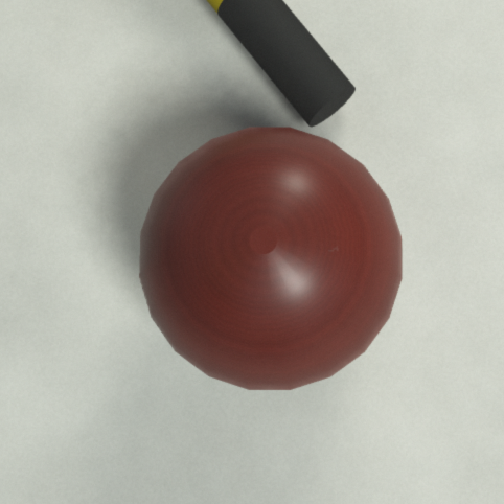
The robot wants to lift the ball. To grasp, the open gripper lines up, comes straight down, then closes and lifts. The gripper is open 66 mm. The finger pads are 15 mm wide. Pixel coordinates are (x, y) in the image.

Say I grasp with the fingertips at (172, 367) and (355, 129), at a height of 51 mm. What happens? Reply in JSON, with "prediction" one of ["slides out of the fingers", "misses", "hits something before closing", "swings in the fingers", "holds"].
{"prediction": "slides out of the fingers"}
